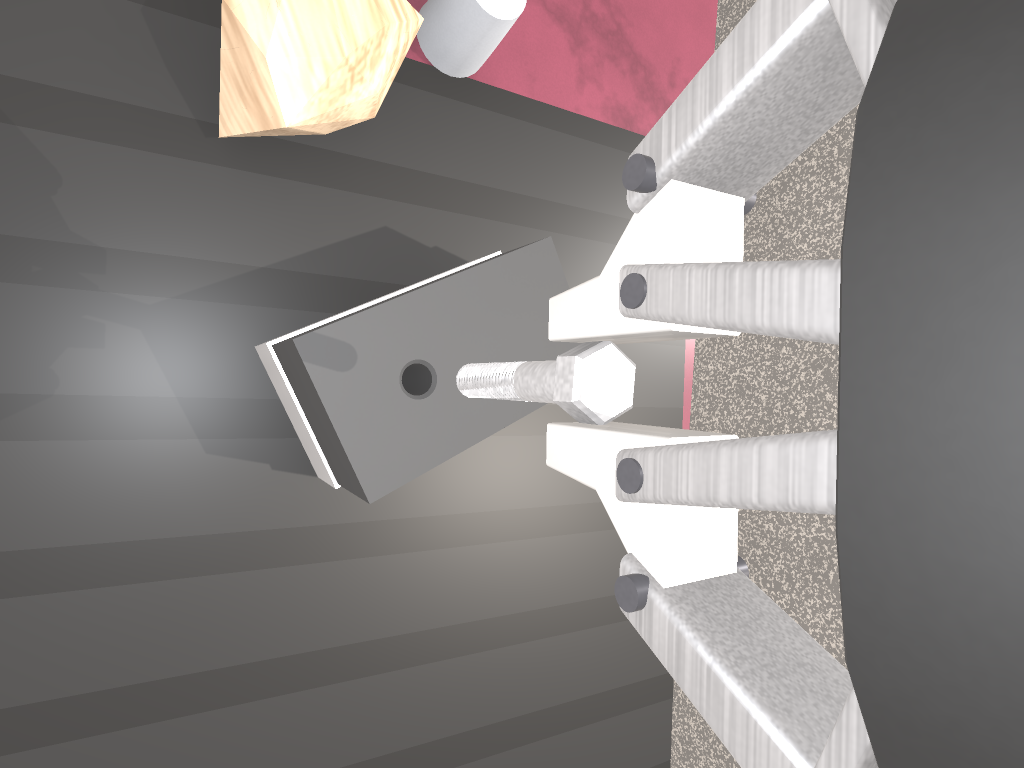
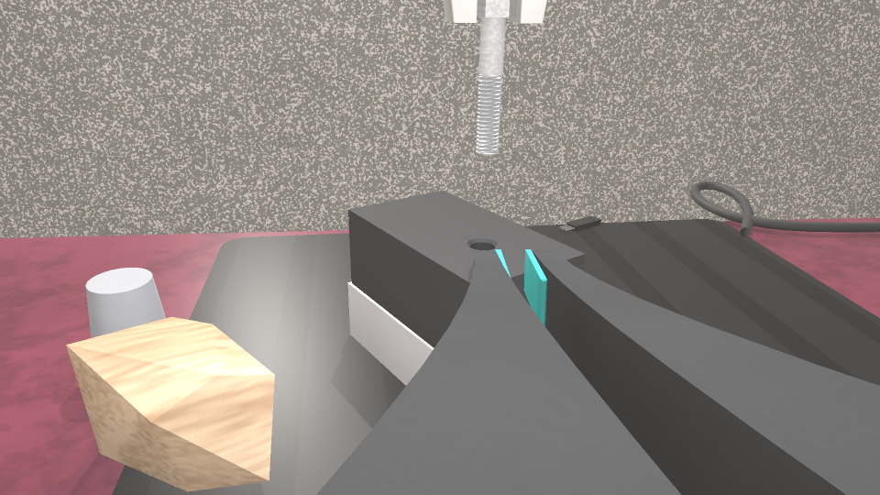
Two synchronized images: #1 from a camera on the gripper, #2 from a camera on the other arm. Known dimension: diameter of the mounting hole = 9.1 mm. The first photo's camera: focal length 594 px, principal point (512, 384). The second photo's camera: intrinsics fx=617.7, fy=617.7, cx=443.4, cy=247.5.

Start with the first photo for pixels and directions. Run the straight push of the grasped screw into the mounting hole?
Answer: Yes. It's lined up and straight, so slide it straight in.
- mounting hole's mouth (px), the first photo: (418, 379)
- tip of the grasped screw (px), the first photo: (471, 380)
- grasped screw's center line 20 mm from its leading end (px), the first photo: (515, 381)
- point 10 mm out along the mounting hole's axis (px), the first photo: (432, 379)
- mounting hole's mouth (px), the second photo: (482, 244)
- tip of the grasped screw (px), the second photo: (487, 152)
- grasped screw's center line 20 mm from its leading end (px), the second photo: (490, 91)
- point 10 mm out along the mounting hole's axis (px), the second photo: (483, 218)
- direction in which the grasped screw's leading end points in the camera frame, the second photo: [-0.02, 0.92, 0.39]
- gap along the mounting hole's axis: 34 mm
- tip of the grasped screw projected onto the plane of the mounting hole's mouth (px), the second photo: (482, 244)
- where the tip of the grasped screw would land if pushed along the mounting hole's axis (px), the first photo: (417, 379)
